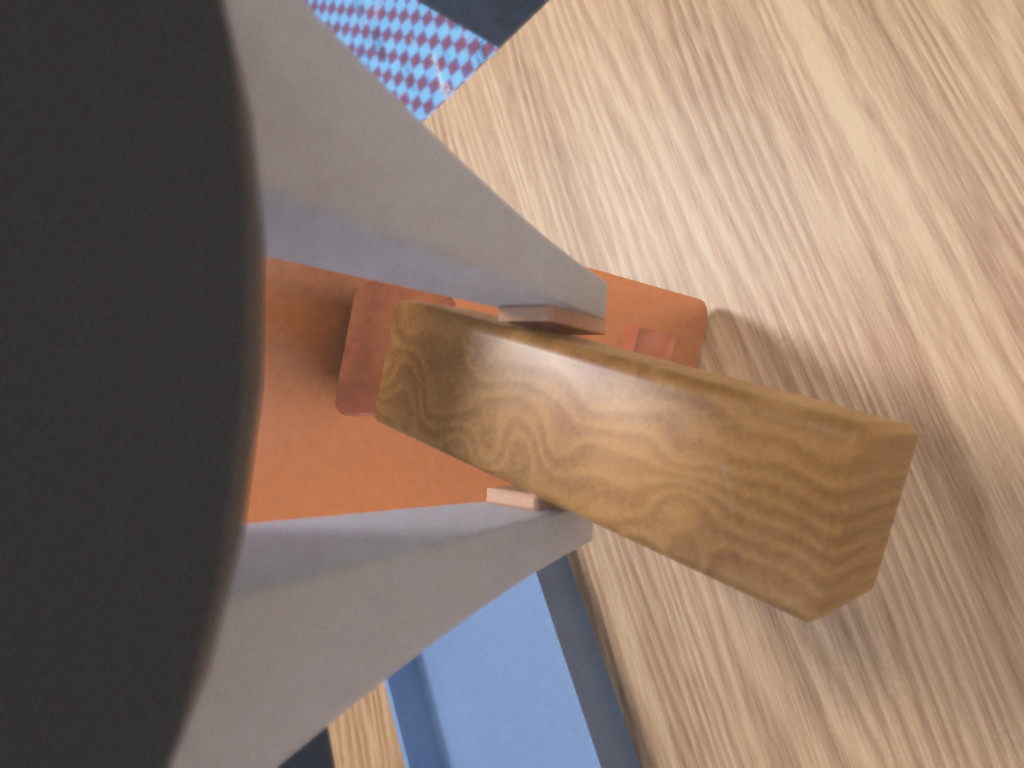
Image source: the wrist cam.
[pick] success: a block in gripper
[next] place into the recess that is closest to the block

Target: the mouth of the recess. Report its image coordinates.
(399, 353)
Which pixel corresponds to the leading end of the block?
(429, 364)
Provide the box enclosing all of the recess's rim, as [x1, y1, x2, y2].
[331, 278, 459, 417]
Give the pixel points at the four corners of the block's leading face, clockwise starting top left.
(397, 302), (479, 316), (457, 417), (374, 416)
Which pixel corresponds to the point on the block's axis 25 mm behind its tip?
(529, 399)
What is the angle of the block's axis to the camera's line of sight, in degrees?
43
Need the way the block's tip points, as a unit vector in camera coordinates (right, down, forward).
[-0.72, -0.24, 0.65]
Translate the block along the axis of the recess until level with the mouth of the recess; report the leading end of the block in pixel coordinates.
(400, 353)
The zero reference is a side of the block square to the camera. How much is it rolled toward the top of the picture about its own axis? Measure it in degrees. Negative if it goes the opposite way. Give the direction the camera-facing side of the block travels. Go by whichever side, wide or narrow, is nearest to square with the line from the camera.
-11
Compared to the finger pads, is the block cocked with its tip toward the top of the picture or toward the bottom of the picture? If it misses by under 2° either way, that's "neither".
Up
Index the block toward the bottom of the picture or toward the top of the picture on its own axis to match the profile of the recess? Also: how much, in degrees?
0°
